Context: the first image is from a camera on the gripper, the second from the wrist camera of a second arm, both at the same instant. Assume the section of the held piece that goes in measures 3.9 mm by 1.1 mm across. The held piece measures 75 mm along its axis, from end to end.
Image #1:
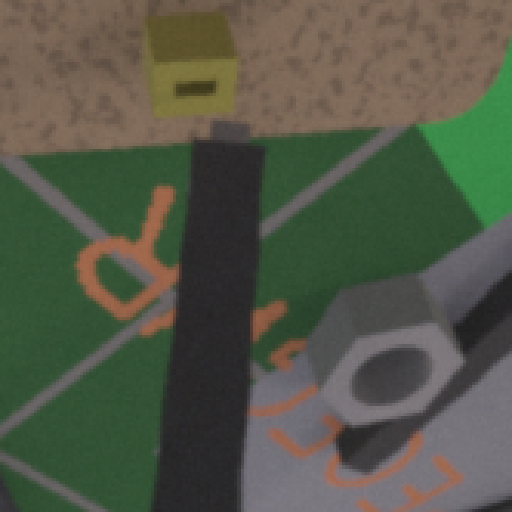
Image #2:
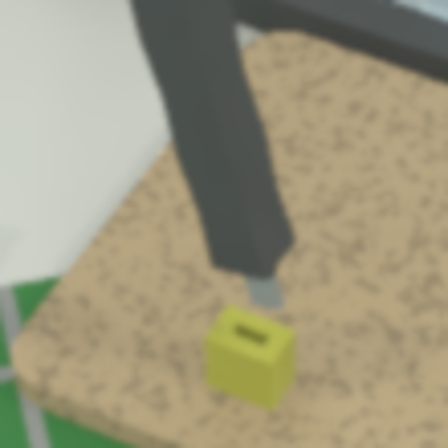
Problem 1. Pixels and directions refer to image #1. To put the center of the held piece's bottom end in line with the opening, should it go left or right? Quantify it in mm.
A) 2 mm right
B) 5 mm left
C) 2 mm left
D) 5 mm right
C
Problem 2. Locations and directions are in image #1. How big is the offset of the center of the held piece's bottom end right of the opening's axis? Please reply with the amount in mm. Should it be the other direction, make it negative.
2
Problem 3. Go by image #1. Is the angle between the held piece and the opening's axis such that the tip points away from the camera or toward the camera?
away
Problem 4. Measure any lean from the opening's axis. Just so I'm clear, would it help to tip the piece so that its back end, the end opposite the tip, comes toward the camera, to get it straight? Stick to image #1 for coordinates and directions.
No
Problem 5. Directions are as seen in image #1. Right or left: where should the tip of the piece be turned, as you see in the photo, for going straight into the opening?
left
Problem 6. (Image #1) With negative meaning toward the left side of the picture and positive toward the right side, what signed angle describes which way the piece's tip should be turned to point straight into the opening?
-13°
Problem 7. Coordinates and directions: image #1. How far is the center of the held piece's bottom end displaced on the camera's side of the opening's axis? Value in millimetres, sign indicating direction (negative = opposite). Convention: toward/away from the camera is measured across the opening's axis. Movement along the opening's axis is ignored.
-1
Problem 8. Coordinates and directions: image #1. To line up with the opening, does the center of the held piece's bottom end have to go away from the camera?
no
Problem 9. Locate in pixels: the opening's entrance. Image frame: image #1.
(195, 88)
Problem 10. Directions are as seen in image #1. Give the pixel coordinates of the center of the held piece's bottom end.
(230, 126)
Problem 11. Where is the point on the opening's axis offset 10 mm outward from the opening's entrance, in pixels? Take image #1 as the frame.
(212, 151)
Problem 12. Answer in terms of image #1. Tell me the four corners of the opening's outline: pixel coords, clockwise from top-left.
(174, 82), (217, 79), (216, 94), (173, 97)
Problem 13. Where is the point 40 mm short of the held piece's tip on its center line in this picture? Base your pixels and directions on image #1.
(201, 438)
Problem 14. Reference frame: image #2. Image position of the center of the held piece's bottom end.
(268, 304)
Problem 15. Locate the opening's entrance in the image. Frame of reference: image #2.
(249, 334)
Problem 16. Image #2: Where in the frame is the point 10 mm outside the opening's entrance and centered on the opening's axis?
(248, 273)
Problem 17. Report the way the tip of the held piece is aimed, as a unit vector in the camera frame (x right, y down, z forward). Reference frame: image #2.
[0.20, 0.66, 0.72]
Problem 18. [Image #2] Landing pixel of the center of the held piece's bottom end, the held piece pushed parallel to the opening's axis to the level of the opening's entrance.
(269, 342)
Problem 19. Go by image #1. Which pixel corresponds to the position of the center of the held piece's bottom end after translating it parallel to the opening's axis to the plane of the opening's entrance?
(219, 87)
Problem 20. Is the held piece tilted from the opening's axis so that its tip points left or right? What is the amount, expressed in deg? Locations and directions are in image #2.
right, 12 degrees
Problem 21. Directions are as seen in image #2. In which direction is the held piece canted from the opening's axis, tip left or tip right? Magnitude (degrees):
right, 12 degrees
